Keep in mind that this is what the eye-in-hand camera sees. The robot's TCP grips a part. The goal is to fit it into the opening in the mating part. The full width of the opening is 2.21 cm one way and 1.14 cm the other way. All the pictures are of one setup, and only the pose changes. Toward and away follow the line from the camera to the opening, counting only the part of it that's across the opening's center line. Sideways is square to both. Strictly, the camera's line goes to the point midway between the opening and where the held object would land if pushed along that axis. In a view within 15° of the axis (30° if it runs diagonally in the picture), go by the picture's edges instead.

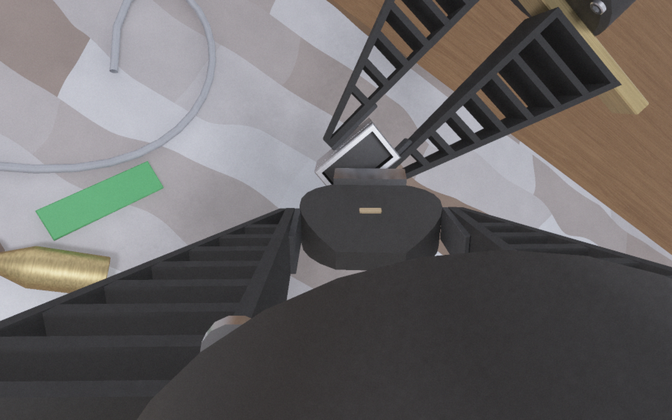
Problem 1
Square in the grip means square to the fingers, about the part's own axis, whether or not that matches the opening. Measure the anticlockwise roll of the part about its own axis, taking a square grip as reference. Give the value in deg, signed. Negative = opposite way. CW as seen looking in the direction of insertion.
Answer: 0
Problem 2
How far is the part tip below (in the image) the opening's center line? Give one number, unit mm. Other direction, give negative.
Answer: 3.7
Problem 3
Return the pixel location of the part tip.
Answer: (369, 183)
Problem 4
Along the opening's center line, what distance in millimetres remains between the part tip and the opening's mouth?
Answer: Hard to tell from nearly end-on: roughly 9 to 26 mm. A look from the side would help.

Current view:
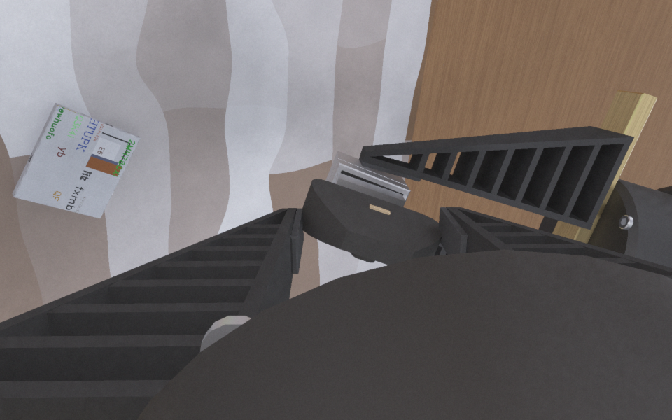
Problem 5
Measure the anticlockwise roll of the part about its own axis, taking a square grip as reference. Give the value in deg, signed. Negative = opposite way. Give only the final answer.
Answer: -20
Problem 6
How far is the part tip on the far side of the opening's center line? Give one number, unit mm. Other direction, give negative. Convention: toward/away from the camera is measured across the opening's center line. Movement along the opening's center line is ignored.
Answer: -1.6
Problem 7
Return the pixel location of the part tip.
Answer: (364, 198)
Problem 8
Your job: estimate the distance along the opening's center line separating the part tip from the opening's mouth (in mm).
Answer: 5.8 mm

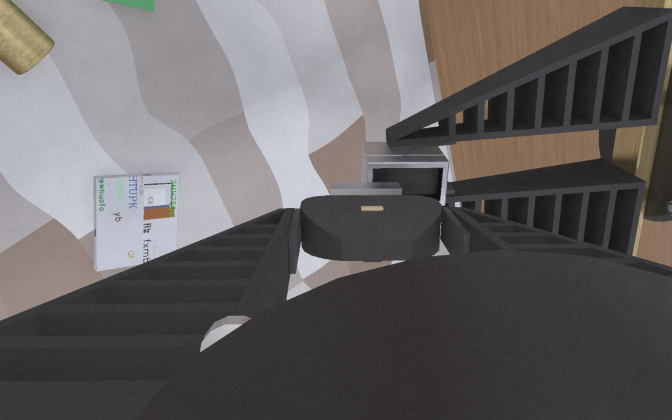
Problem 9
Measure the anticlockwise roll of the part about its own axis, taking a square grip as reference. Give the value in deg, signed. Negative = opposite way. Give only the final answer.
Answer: 0
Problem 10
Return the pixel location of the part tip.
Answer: (363, 198)
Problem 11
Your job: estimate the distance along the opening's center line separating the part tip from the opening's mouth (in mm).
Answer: 0.8 mm

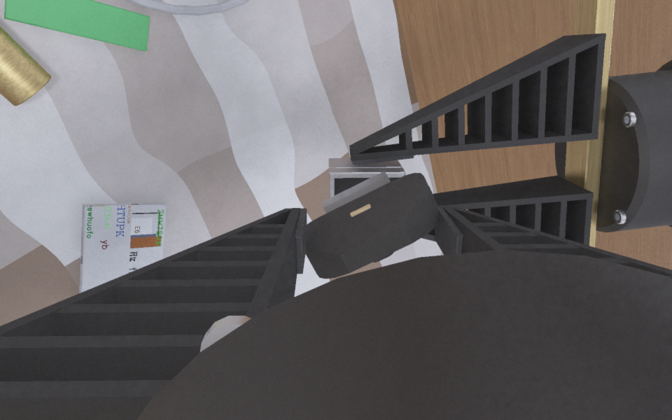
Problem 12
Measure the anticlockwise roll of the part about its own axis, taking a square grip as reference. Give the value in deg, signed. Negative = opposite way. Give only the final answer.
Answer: 26
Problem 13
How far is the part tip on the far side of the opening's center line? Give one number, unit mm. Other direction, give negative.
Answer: -1.5
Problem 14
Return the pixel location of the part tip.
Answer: (360, 200)
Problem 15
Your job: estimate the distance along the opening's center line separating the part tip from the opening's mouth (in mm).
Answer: 9.9 mm

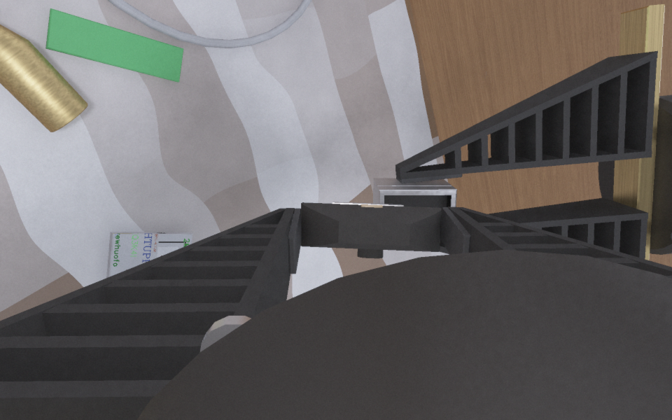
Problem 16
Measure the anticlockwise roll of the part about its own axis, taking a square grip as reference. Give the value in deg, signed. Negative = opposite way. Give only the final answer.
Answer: -3
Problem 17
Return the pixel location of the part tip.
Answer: (366, 219)
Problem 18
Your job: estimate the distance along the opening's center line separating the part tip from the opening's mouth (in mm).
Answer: 5.6 mm

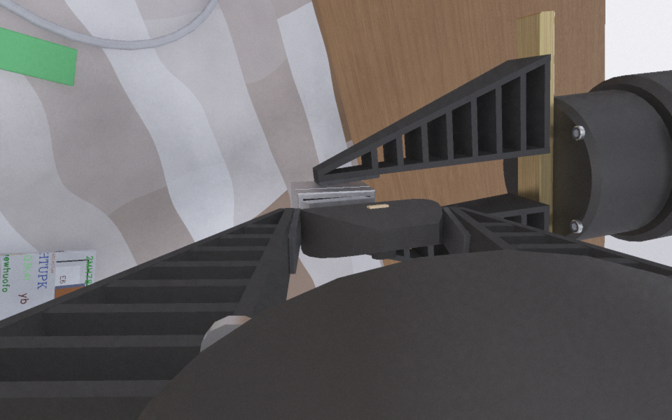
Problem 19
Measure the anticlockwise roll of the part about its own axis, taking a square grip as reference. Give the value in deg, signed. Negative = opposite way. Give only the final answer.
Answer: 2
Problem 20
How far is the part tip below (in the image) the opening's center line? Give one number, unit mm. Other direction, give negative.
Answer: -1.0
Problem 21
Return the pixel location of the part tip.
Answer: (331, 215)
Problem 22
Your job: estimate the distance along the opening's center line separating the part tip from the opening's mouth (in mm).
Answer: 4.8 mm

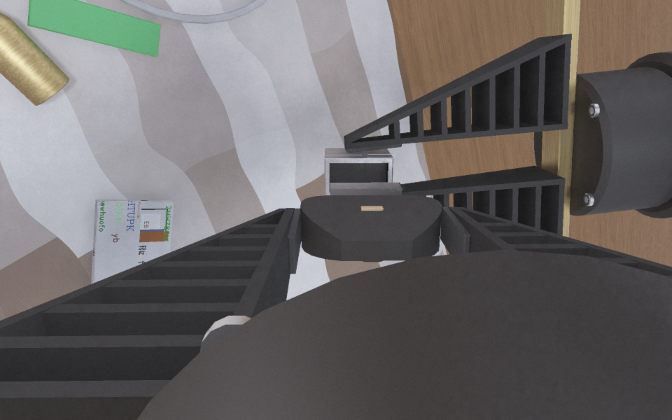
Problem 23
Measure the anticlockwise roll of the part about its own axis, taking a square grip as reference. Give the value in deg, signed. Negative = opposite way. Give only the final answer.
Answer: 0
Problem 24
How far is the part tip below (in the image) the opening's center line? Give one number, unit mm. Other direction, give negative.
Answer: 0.0
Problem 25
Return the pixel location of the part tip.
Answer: (363, 198)
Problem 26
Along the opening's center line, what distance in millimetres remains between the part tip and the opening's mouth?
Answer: Hard to tell from nearly end-on: roughly 26 to 45 mm. A look from the side would help.
